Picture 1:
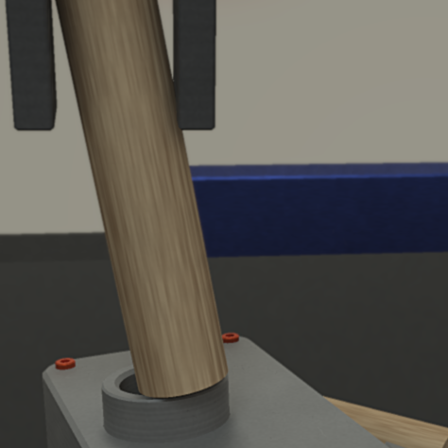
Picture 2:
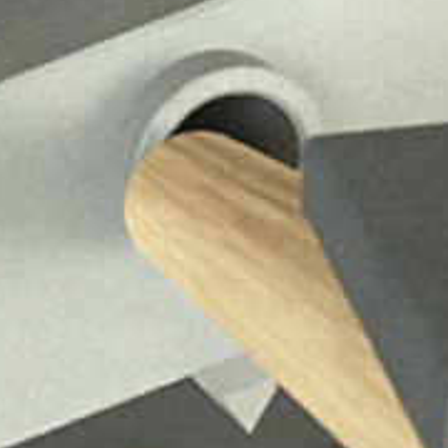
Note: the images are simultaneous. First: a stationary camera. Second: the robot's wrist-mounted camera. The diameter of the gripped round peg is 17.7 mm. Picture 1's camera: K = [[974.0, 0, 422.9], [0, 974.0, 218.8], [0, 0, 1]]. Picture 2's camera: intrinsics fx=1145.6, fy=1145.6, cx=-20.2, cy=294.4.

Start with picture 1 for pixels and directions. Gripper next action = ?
Swing the gripped round peg's rear end 8° to the right, pivoting on its leading end. Shift the gripped round peg 4 mm to the left and 5 mm away from the viewer. Then slide it straight in.
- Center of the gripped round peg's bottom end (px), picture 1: (183, 378)
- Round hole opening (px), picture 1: (165, 377)
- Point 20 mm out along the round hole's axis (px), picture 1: (160, 282)
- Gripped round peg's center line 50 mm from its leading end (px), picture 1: (133, 131)
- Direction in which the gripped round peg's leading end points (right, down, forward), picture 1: [0.13, 0.97, 0.23]
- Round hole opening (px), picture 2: (233, 166)
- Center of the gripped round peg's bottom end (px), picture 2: (194, 202)
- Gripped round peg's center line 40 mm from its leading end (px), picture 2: (337, 303)
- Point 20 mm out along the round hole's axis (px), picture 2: (300, 228)
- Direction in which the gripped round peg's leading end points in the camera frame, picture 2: [-0.15, -0.30, 0.94]
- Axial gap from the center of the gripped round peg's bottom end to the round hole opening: 1 mm
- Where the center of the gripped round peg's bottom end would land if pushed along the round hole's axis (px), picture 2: (190, 198)
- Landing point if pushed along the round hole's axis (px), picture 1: (184, 385)
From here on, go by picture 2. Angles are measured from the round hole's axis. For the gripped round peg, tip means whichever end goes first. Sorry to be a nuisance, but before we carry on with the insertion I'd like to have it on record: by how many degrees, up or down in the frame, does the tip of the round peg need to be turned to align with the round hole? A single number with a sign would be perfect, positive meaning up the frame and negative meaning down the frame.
+8°
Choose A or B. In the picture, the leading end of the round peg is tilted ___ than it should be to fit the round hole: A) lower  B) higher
A
